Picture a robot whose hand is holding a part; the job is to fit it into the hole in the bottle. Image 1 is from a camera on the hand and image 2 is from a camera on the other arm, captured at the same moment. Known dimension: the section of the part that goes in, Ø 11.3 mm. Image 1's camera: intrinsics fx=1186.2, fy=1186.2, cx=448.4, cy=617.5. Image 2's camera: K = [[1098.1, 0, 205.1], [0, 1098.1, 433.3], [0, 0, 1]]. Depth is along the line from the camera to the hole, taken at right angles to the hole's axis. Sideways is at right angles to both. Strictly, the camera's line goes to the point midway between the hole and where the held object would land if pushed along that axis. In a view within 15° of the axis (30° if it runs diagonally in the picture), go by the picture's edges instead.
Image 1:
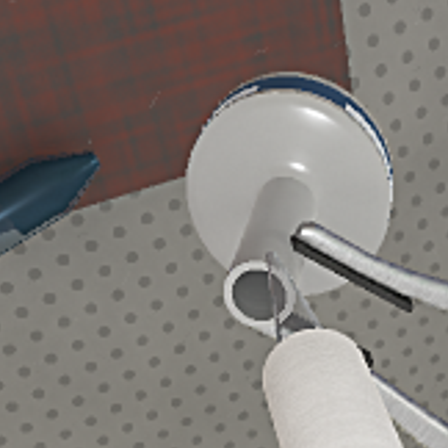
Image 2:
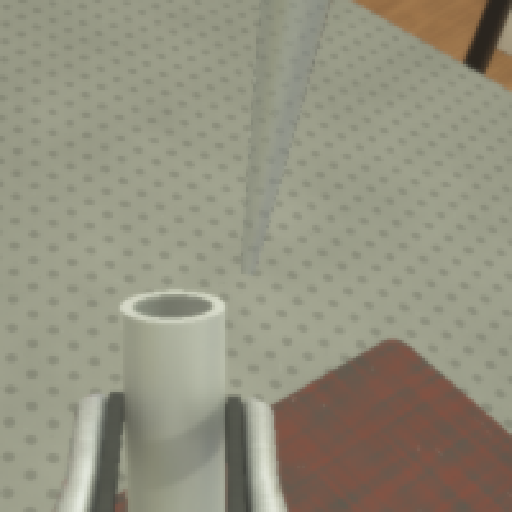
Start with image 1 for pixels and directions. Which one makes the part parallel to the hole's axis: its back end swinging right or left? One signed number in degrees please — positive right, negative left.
-14
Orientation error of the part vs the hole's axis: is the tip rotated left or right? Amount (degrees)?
Left, 14°
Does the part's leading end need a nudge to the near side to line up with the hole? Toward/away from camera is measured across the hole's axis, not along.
No
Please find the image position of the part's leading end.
(271, 256)
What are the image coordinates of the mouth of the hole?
(259, 295)
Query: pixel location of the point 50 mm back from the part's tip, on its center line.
(311, 368)
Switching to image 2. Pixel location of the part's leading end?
(247, 271)
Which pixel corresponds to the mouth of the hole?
(172, 306)
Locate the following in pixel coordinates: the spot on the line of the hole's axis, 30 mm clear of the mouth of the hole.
(168, 88)
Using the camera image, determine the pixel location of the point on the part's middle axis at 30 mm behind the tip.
(284, 64)
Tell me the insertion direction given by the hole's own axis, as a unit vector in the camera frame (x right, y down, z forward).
[0.01, 0.91, 0.40]
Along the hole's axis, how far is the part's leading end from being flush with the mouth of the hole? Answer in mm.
4.2 mm
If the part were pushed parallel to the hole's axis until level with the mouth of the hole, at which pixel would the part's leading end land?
(247, 299)
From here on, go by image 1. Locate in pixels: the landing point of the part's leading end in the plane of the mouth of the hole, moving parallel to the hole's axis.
(273, 248)
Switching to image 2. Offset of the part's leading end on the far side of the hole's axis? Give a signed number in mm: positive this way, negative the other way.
+2.8
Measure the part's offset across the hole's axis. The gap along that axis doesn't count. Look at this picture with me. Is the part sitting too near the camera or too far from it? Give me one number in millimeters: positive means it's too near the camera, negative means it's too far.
-2.8 mm
